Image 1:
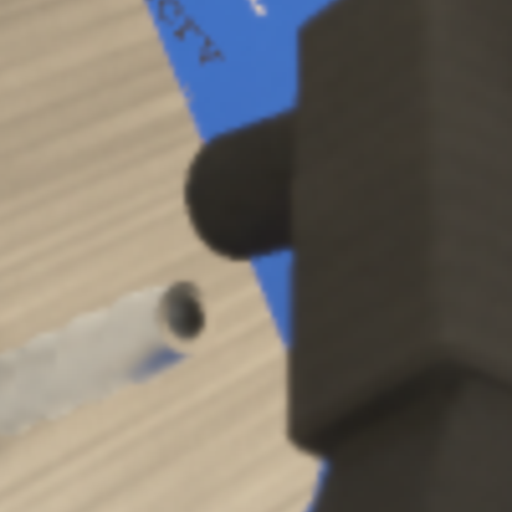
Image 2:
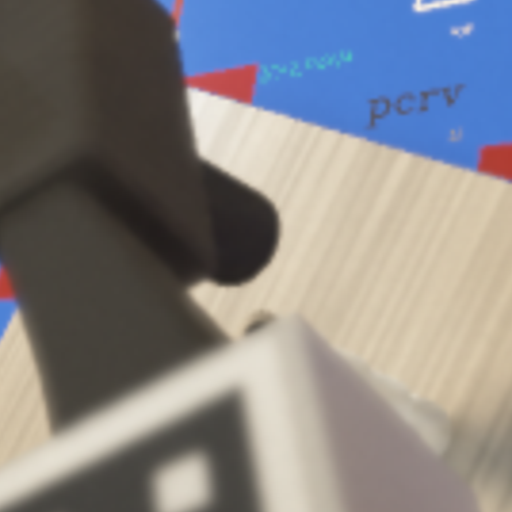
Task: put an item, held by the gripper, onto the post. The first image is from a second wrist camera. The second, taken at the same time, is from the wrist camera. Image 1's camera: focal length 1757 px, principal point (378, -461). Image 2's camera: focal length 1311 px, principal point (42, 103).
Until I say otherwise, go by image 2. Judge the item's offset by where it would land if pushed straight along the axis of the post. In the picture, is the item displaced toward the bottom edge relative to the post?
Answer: No

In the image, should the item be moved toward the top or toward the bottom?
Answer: Bottom

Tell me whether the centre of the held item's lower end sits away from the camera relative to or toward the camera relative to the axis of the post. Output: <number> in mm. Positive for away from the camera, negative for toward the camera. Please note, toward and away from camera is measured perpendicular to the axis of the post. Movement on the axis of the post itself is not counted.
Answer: 6
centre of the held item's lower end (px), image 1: (236, 195)
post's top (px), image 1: (186, 317)
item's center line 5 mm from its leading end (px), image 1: (273, 184)
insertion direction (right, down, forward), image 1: [-0.58, 0.50, 0.64]
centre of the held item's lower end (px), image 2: (237, 238)
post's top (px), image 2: (257, 337)
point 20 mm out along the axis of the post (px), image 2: (101, 248)
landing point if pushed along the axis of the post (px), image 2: (244, 243)
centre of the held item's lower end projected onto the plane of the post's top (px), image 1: (228, 199)
